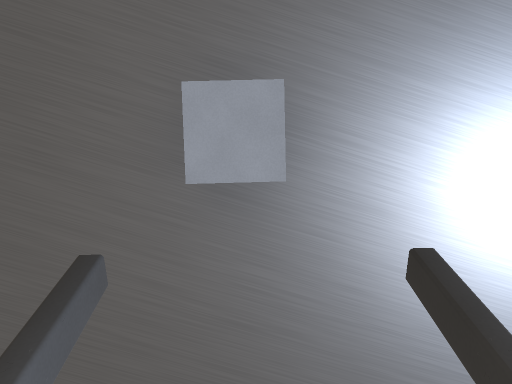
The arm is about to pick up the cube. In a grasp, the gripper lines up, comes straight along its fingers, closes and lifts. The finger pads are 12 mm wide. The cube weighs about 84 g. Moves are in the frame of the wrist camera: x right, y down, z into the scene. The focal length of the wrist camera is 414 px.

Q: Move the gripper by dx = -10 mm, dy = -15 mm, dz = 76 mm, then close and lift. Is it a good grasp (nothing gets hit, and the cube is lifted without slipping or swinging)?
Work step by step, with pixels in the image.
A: Open fingertips: [142, 212] and [333, 209]
Their height above the table: 21 mm
Way in: clear.
Between the pads: nothing. They close 10 mm to the side of it.
Answer: No.

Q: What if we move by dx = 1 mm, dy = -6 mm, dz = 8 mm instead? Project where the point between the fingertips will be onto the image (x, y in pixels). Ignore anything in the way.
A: [261, 244]

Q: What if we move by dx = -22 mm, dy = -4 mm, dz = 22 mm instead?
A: [199, 245]

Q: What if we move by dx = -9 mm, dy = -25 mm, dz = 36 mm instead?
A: [235, 191]

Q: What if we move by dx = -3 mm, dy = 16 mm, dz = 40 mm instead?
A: [250, 285]

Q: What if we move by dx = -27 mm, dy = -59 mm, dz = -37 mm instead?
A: [147, 45]

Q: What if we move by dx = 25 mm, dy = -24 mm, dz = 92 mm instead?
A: [301, 192]
